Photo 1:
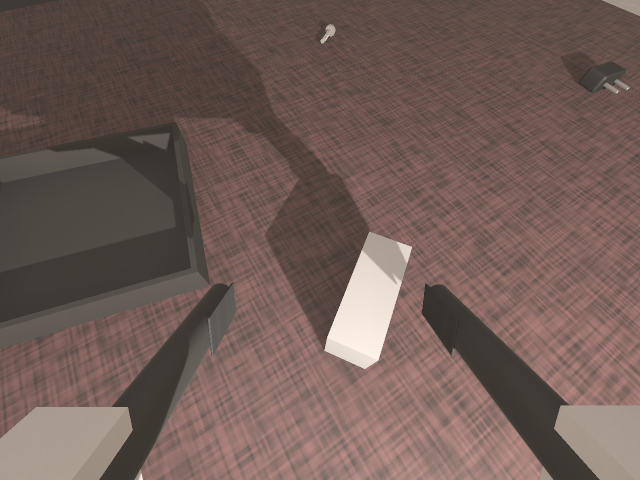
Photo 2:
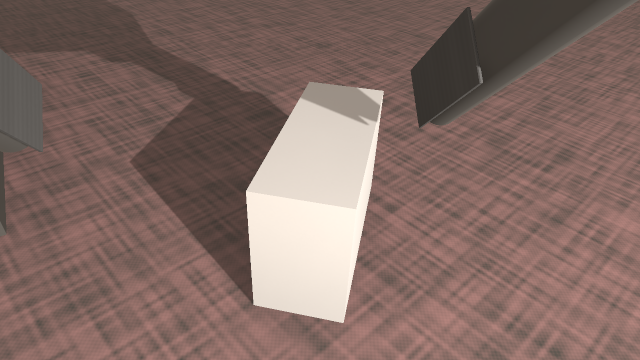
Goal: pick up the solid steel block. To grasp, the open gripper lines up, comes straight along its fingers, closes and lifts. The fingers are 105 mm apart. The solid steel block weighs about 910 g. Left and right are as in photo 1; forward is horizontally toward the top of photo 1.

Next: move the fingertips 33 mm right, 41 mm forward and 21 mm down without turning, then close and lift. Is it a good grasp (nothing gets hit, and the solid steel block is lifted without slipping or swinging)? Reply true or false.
false
